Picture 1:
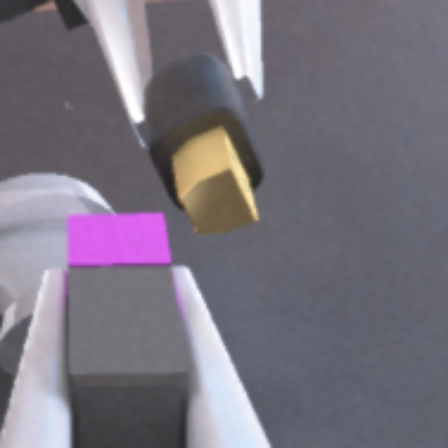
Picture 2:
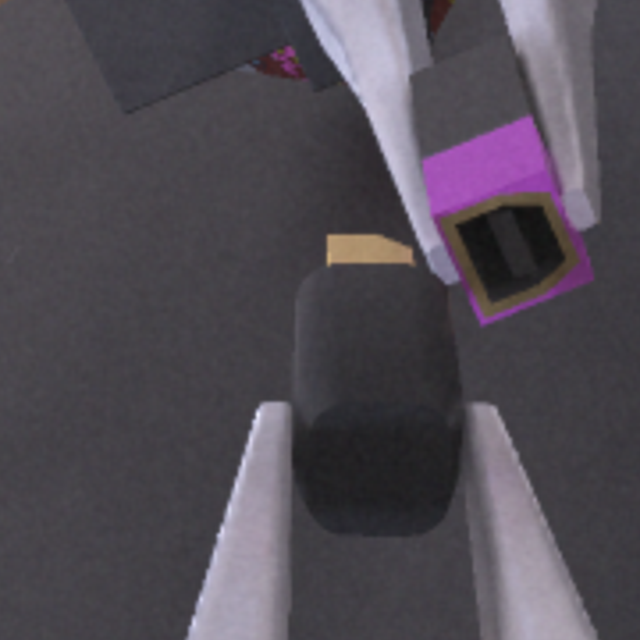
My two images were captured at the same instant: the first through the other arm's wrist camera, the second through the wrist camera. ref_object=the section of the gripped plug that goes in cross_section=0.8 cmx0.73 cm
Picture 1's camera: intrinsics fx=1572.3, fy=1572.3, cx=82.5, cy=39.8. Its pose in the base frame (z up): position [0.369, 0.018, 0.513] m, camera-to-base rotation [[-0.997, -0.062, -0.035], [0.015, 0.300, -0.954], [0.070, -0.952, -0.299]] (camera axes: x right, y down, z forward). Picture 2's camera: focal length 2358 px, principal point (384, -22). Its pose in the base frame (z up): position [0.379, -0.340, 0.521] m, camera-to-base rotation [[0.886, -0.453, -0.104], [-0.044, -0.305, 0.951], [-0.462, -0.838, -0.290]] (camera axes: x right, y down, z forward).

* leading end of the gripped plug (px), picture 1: (216, 205)
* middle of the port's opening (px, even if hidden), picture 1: (115, 260)
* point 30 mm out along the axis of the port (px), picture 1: (107, 163)
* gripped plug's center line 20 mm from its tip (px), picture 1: (202, 137)
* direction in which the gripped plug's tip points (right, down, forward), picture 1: [0.02, 0.34, -0.94]
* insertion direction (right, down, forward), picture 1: [0.02, 0.30, -0.95]
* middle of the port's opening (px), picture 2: (513, 248)
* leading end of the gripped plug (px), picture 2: (369, 277)
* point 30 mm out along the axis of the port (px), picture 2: (551, 410)
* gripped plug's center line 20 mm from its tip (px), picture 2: (374, 376)
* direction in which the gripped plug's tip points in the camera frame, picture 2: [-0.03, -0.27, 0.96]
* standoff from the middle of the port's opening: 4.7 mm
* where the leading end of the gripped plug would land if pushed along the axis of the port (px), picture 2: (366, 254)
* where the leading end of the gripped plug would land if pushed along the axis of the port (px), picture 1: (220, 221)

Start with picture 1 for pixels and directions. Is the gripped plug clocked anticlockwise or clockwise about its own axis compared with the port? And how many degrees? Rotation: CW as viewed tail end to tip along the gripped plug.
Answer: clockwise, 25°

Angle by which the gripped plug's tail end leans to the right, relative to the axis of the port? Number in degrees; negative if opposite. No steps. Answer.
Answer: 0

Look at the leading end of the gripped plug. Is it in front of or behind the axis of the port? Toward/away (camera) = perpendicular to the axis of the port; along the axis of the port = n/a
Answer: in front

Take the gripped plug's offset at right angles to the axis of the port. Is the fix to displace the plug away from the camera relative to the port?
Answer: Yes

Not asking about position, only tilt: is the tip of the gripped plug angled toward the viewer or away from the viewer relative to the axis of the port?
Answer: away

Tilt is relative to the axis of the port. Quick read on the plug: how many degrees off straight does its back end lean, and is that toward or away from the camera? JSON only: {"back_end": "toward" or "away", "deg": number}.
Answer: {"back_end": "toward", "deg": 2}
